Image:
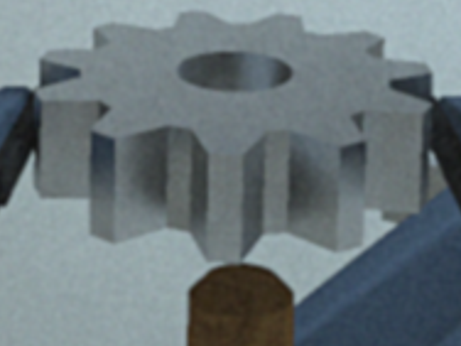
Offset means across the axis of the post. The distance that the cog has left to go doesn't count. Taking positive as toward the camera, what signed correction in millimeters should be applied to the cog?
+7.3 mm
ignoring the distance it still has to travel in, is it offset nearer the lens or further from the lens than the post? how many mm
further from the lens, 7.3 mm
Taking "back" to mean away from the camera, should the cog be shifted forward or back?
forward
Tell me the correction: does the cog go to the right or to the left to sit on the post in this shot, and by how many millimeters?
To the right, 1.3 millimeters
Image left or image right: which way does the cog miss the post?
Image left
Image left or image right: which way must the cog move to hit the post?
Image right
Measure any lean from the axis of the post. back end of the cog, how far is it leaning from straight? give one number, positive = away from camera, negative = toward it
-7°
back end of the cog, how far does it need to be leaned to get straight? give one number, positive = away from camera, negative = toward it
+7°
